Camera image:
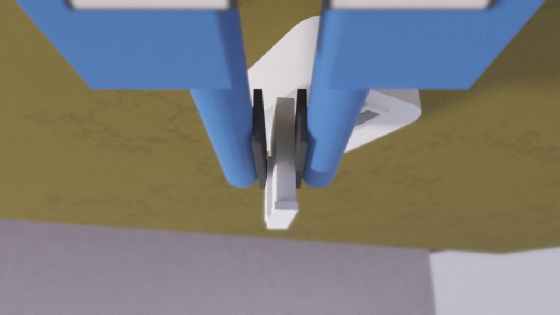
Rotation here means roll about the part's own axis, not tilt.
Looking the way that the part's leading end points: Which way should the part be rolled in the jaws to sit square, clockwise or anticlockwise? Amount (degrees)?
5° anticlockwise
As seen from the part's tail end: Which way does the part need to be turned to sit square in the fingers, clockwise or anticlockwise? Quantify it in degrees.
5° anticlockwise
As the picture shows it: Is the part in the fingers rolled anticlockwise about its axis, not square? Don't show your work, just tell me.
no
